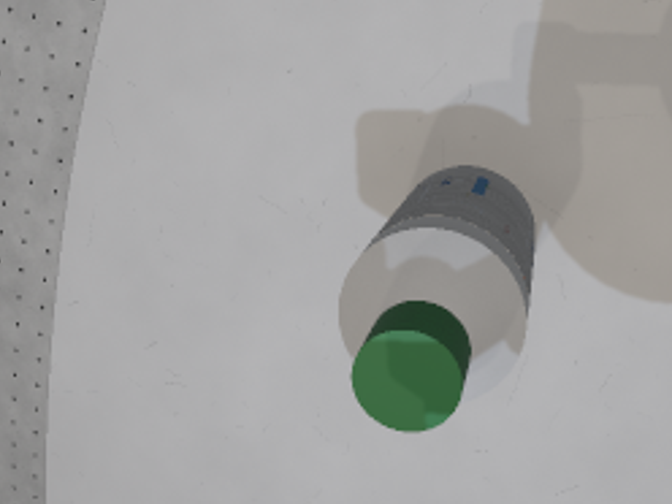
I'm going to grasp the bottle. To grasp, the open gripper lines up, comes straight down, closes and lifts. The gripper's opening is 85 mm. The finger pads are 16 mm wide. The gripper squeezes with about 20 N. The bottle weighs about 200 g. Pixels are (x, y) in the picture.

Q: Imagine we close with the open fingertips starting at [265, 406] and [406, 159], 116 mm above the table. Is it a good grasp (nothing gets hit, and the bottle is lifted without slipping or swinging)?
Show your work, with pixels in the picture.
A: Way in: clear.
Between the pads: nothing. They close 7 mm to the side of it.
Answer: No.
